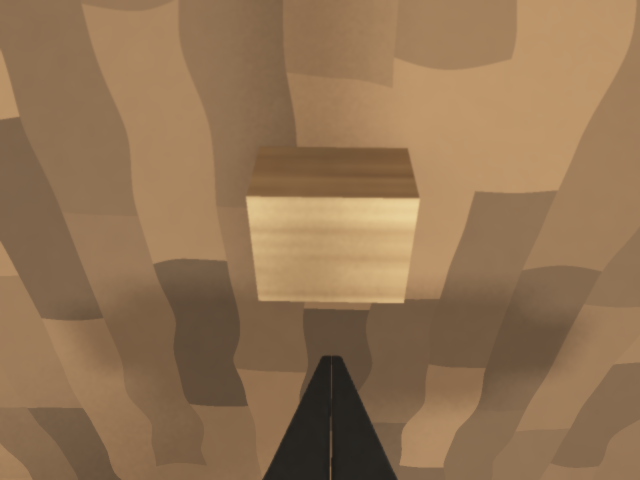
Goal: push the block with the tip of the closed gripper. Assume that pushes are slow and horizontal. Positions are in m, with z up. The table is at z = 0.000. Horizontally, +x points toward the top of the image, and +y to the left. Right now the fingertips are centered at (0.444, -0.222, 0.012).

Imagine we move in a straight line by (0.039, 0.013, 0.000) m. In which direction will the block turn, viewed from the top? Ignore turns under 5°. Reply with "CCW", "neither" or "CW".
CW
